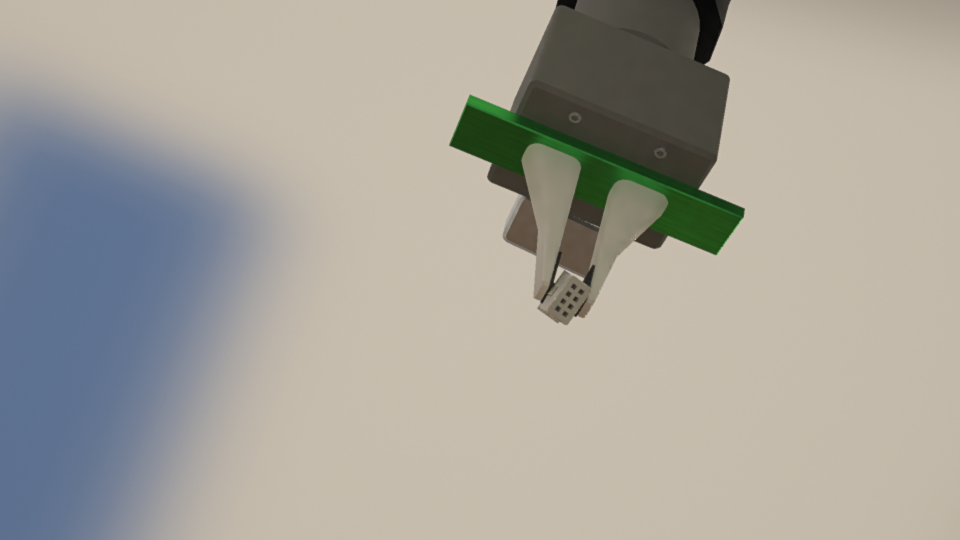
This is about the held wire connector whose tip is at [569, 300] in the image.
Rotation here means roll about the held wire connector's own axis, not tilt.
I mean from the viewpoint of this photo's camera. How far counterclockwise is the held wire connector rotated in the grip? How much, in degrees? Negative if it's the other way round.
-14
